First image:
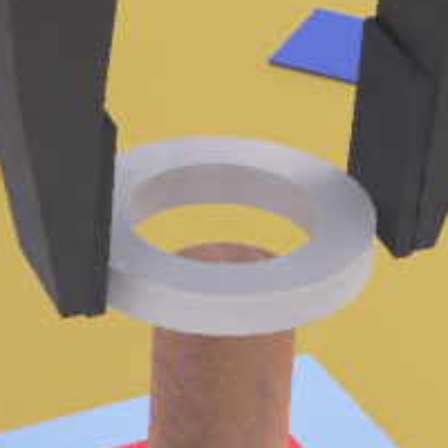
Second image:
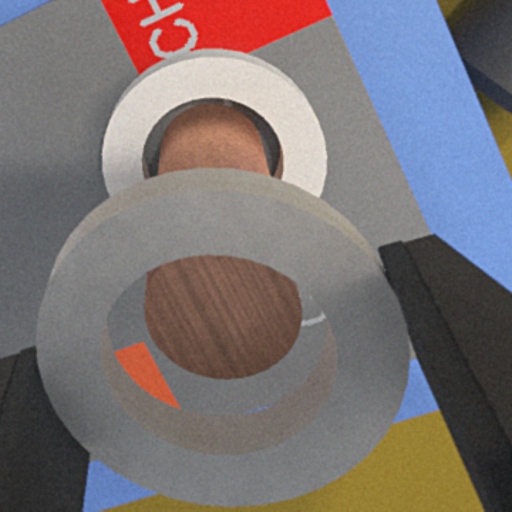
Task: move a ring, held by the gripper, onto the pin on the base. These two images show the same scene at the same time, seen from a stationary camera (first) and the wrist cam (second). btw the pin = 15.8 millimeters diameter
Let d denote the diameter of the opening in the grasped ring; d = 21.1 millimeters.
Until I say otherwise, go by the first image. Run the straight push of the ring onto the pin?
Yes. It's lined up and straight, so guide it straight on.
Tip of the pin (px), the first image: (227, 280)
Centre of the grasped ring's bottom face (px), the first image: (221, 252)
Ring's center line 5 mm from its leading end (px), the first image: (223, 213)
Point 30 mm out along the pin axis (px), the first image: (242, 36)
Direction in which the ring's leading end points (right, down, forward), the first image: [-0.09, 0.89, 0.45]
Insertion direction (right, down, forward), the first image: [-0.09, 0.89, 0.45]
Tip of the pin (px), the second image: (221, 313)
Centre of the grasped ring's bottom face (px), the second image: (214, 325)
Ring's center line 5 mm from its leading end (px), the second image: (215, 357)
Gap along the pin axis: 3.1 mm
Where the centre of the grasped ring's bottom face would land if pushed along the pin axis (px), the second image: (213, 307)
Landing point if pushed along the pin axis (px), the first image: (219, 276)

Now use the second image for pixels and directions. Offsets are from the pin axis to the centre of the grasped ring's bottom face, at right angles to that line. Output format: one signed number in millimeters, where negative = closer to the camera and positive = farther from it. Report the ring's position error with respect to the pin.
-0.7

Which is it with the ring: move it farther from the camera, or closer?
Move it farther from the camera, 0.7 mm.

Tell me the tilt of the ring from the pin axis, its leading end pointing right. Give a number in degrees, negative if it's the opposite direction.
0

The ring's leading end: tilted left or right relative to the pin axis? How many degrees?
0°
